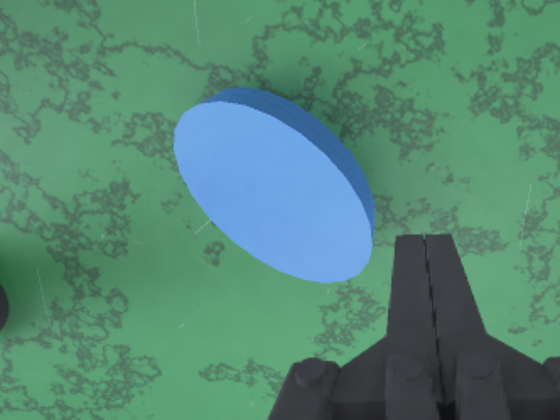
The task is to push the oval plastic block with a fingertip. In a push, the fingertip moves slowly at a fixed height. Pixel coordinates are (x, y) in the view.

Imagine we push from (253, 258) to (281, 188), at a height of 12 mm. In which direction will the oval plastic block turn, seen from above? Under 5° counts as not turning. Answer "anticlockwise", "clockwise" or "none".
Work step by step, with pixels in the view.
In the view, it goes mostly up.
The center of mass is at (284, 184). Projected to the push's height, it's at (287, 179).
The push's line passes through the center of mass.
Pushing up, through the center of mass, slides it with almost no turn.
Answer: none
